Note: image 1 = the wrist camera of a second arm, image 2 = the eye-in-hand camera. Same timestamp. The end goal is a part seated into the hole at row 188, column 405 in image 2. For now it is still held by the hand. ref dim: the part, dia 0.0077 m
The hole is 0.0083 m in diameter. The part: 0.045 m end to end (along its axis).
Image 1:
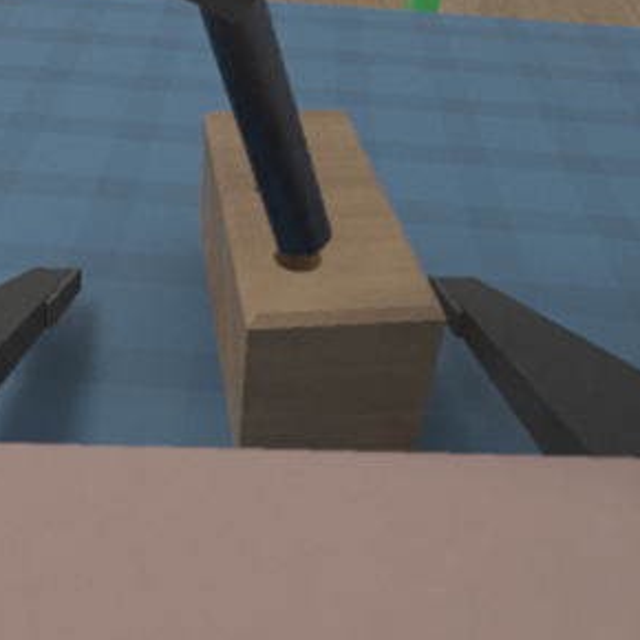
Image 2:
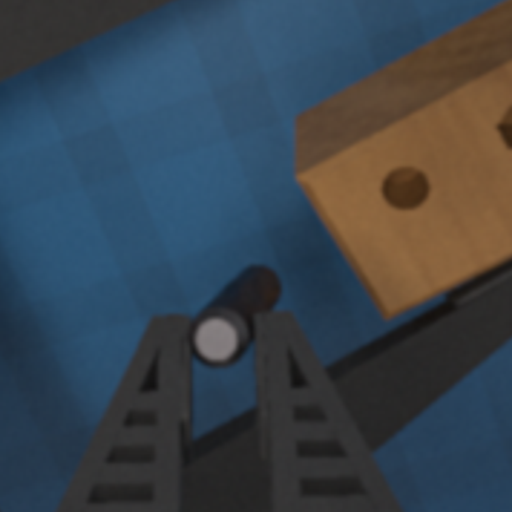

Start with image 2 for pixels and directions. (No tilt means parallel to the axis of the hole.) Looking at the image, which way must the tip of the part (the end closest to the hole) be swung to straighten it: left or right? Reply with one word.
left
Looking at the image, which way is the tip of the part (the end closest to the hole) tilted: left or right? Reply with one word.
right
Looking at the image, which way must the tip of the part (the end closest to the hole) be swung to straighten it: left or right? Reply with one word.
left
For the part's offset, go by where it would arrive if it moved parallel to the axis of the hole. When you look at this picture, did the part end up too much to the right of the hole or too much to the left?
left
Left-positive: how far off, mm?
25 mm
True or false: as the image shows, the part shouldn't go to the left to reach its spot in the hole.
True
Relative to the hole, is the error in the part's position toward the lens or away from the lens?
Away from the lens
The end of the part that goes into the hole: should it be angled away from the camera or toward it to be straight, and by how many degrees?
Toward the camera, 19.1°
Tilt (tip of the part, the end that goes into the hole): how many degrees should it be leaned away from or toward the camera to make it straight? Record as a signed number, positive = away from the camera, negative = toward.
-19.1°
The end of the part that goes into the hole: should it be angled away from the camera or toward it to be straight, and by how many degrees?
Toward the camera, 19.1°
